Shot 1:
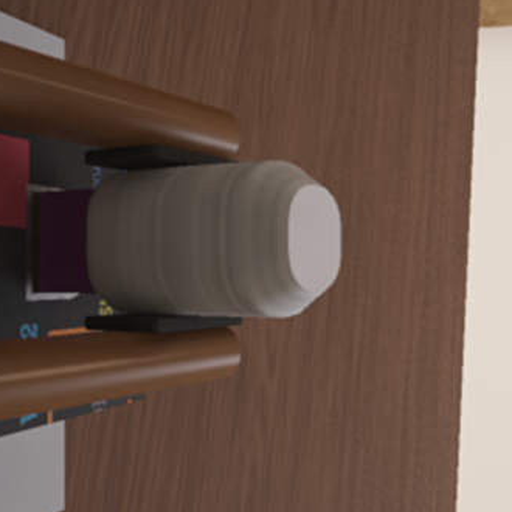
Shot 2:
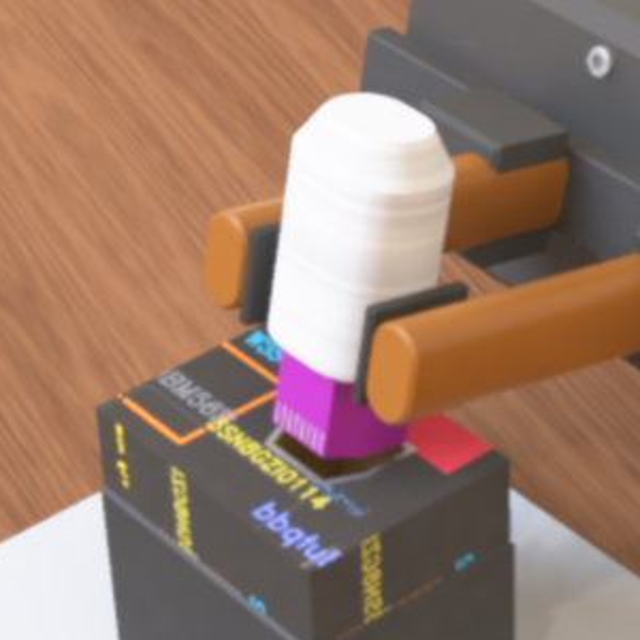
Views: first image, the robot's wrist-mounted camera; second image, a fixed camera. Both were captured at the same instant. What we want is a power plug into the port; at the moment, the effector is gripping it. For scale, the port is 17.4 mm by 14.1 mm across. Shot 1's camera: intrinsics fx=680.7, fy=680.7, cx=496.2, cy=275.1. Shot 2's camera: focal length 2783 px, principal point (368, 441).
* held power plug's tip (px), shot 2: (333, 429)
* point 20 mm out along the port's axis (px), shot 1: (166, 243)
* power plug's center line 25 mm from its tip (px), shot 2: (355, 281)
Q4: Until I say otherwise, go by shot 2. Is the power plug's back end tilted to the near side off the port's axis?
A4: no
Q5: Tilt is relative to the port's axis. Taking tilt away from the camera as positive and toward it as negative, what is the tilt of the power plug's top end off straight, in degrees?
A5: +8°
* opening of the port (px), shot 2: (334, 442)
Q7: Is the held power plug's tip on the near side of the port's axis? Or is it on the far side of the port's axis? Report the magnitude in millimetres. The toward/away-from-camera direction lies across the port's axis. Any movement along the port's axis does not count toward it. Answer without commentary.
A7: 0.0 mm
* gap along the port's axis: 2.5 mm
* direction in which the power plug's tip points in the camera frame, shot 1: [-0.93, 0.00, 0.36]
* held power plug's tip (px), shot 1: (77, 244)
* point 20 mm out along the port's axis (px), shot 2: (328, 334)
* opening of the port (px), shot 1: (64, 244)
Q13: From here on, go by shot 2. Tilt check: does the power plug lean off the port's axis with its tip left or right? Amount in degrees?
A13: 10° left
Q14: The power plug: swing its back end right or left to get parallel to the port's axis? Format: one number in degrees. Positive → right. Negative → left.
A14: -10
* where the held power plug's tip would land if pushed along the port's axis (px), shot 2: (333, 442)
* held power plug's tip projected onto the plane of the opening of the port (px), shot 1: (64, 244)
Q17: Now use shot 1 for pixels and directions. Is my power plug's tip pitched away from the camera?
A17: Yes.
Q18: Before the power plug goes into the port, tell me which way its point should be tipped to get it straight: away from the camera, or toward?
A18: Toward
